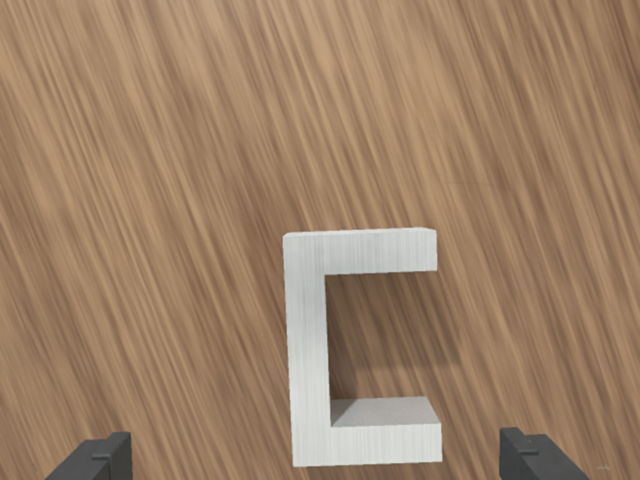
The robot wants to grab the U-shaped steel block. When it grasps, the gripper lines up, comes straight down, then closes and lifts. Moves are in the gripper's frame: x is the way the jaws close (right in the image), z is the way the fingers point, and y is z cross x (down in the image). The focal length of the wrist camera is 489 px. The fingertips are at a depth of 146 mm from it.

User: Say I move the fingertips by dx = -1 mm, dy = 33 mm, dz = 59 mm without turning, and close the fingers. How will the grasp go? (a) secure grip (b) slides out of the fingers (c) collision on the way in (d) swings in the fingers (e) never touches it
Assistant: b

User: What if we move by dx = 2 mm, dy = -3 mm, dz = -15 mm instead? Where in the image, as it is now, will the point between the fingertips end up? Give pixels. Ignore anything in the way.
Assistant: [319, 469]
